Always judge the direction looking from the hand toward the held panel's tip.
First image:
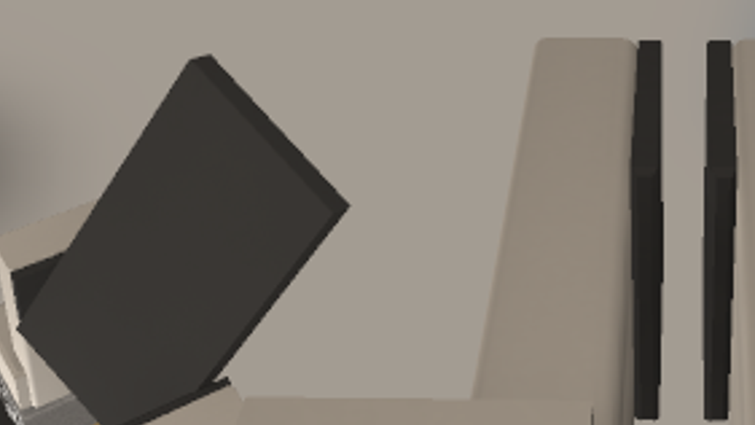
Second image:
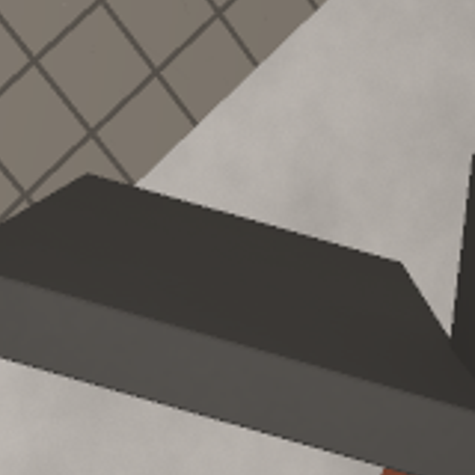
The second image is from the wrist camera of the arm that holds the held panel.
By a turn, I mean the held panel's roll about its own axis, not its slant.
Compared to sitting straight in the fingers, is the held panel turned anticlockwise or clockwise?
clockwise
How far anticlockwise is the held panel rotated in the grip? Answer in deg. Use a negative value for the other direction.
-15
